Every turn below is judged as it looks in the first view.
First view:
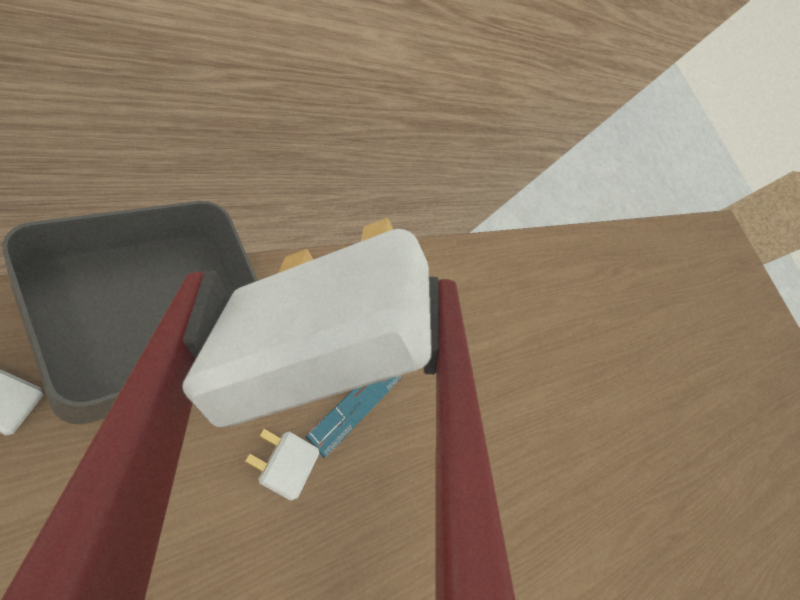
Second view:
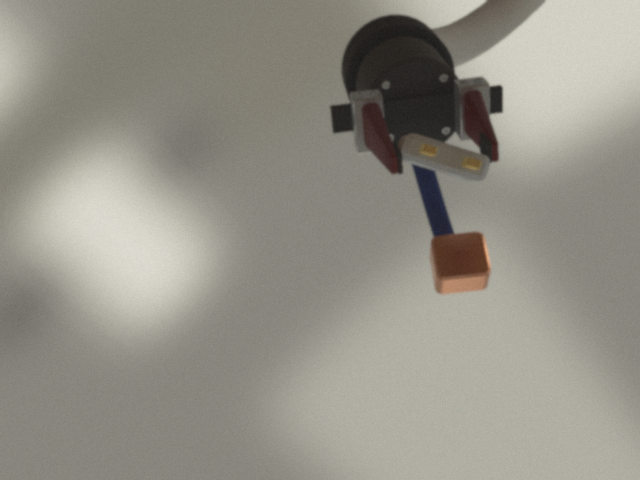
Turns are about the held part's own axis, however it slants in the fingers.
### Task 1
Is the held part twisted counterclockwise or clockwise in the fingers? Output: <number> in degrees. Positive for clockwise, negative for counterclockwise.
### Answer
-23.9
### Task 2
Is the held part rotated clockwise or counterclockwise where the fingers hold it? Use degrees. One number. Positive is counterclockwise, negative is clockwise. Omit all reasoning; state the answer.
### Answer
23.9
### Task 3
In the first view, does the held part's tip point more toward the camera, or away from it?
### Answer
away
